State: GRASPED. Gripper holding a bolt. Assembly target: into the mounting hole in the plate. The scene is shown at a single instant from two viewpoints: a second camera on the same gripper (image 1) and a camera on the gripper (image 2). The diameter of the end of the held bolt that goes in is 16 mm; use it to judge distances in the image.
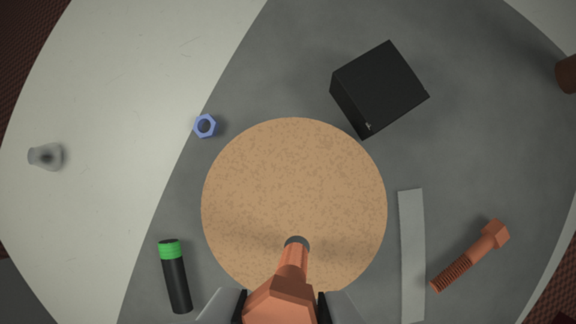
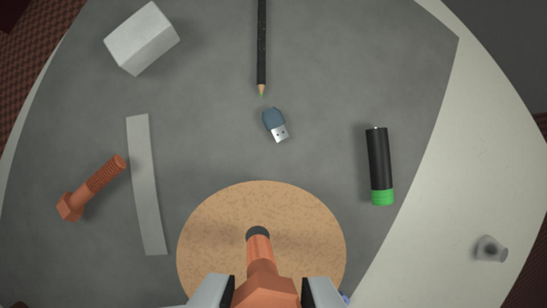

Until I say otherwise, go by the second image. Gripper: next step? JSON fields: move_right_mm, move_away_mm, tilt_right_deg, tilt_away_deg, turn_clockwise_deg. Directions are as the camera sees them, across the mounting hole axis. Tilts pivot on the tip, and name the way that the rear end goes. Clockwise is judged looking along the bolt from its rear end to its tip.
{"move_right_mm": 0.1, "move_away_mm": -0.5, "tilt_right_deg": 0, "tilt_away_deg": 0, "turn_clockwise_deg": 0}
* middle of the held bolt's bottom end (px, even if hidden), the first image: (295, 253)
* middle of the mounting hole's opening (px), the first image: (296, 247)
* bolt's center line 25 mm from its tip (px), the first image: (292, 267)
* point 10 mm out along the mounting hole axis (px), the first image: (295, 252)
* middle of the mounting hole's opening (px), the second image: (257, 237)
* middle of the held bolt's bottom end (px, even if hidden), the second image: (258, 245)
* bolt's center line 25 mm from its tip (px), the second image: (260, 259)
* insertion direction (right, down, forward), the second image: [-0.10, 0.00, 1.00]
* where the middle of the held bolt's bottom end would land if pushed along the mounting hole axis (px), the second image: (257, 237)
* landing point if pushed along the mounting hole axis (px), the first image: (296, 247)

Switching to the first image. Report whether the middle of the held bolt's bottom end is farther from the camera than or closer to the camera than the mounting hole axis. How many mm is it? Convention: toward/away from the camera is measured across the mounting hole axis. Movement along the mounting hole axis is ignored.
0.5 mm closer
